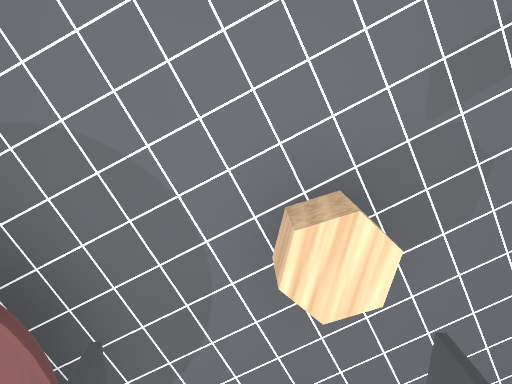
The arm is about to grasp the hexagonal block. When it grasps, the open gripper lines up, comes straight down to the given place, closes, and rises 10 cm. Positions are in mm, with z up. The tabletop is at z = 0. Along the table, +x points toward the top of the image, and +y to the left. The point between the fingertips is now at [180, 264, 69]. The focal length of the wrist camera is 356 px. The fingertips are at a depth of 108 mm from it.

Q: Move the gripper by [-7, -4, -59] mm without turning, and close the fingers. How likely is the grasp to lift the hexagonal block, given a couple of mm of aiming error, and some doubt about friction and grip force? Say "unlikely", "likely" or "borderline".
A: borderline

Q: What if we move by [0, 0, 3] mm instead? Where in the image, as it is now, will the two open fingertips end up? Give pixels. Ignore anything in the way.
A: [103, 379] and [433, 368]

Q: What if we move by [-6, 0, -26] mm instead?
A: [133, 330] and [391, 324]

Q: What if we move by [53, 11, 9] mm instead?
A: [17, 217] and [436, 213]

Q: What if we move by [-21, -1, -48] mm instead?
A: [153, 325] and [369, 320]
